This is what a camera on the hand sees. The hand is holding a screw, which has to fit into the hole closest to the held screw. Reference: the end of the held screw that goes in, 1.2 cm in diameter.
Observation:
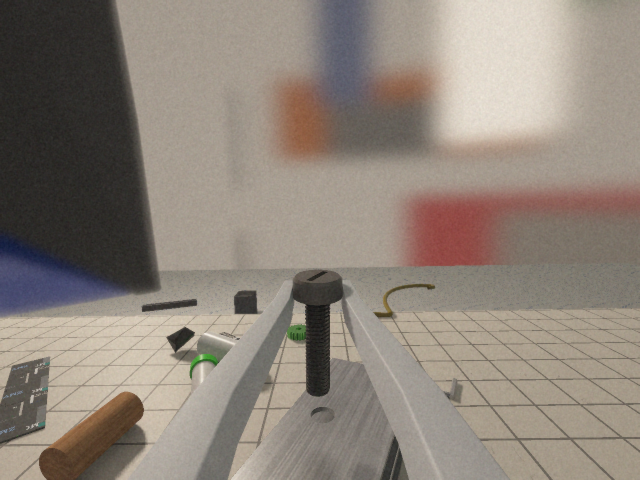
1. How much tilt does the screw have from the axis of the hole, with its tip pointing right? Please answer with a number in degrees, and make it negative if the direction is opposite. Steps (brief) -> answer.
Tip at (318, 389)
50 mm back along its center line: (317, 292)
If it were straight, that would be at (315, 289)
The difference has a component of 1.7 px right
At about 2.15 px/mm, that's 1.7 / 2.15 = 0.8 mm
Its tail end leans asin(0.8 / 50) = 1° that way, so its tip points left
Answer: -1

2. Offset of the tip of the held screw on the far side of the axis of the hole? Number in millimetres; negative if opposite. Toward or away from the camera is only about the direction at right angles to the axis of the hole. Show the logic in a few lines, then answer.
Tip at (318, 389), hole at (322, 414)
Gap along the axis ≈ 20.2 mm
Pushed straight in, it lands at (318, 427)
Its miss has a component of 12.5 px toward the camera
Scale that way ≈ 1.35 px/mm
Offset = 12.5 / 1.35 = 9.3 mm
Answer: -9.3

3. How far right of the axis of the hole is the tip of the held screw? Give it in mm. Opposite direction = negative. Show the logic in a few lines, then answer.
Tip at (318, 389), hole at (322, 414)
Gap along the axis ≈ 20.2 mm
Pushed straight in, it lands at (318, 427)
Its miss has a component of 4.2 px left
Scale that way ≈ 1.95 px/mm
Offset = 4.2 / 1.95 = 2.2 mm
Answer: -2.2

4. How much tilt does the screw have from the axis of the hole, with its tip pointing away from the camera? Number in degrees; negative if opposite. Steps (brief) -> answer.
If it were straight, the screw would be seen about 58° from end-on
It's seen about 54° from end-on
Its tail end leans 58 - 54 = 4° toward the camera, so its tip points away from the camera
Answer: +4

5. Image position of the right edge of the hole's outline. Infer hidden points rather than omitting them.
(334, 414)

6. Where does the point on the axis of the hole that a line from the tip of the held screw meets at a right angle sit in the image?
(322, 378)
